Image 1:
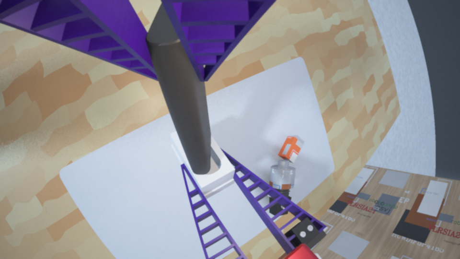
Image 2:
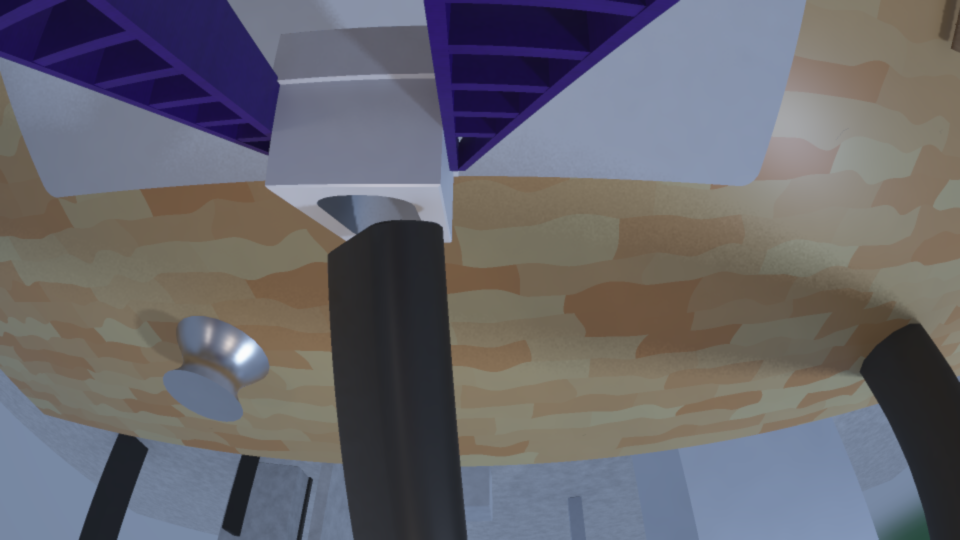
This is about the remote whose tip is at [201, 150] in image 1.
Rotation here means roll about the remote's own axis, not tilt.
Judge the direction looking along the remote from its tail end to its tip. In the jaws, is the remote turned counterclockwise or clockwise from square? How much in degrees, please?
0°
